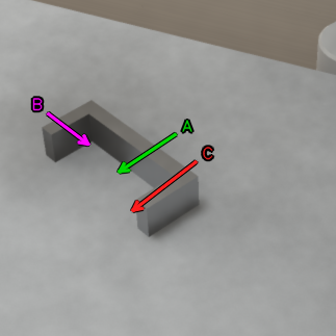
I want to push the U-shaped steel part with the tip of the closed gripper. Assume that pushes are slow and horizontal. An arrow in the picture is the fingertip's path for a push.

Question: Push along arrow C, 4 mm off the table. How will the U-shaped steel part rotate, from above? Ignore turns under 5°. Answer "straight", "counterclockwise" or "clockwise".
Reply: clockwise
